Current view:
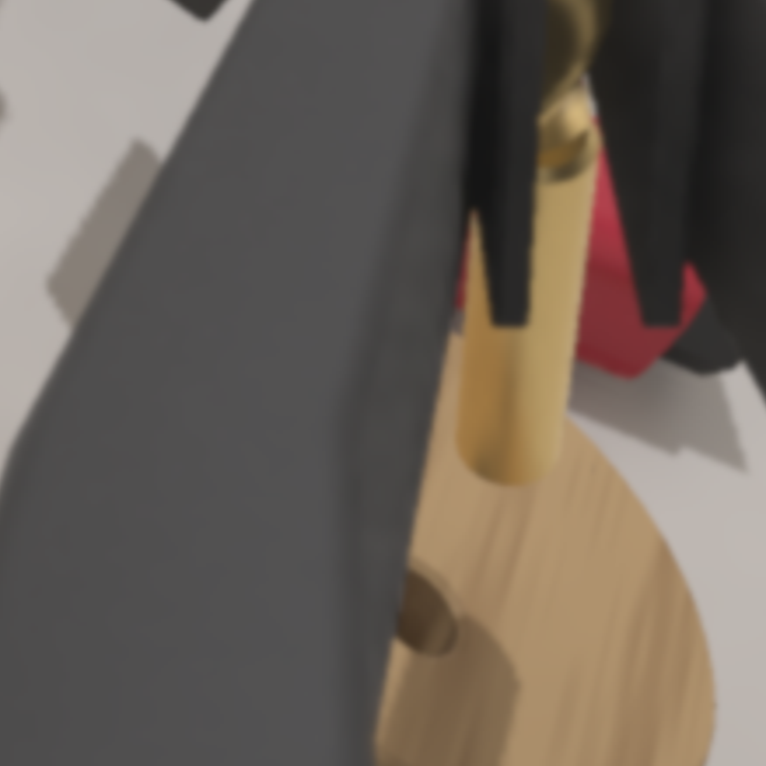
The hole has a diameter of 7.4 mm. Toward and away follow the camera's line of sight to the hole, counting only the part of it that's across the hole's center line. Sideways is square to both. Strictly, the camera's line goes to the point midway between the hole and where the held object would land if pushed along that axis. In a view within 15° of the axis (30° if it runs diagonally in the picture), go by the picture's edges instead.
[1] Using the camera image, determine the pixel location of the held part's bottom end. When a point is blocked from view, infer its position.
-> (507, 447)

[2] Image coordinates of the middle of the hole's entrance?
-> (417, 604)

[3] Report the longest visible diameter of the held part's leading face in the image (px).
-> 85 px

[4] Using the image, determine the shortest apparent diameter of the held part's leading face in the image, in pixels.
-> 71 px

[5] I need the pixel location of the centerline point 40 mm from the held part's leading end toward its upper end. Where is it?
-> (551, 31)

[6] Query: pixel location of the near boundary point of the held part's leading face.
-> (488, 478)

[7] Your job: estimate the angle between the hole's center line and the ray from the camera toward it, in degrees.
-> 53 degrees

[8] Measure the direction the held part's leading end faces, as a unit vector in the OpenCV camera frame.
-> [0.00, 0.77, 0.64]

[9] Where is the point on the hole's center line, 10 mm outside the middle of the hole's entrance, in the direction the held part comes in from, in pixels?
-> (499, 511)

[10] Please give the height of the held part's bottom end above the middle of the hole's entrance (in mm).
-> 12 mm

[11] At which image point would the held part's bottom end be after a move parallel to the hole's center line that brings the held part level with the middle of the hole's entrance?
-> (410, 557)

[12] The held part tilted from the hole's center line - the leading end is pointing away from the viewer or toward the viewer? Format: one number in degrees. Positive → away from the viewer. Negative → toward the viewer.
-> 27

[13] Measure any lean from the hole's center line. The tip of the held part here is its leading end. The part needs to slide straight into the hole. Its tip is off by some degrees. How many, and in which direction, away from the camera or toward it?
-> 27 degrees, away from the camera.

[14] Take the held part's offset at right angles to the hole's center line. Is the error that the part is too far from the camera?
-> Yes

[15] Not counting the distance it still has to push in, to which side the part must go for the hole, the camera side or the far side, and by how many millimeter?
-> To the camera side, 3 mm.

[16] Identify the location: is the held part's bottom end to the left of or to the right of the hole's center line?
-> Left

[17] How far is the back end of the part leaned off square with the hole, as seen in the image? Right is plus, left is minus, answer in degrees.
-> -19°

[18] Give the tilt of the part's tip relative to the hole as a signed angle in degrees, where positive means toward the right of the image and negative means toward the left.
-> +19°
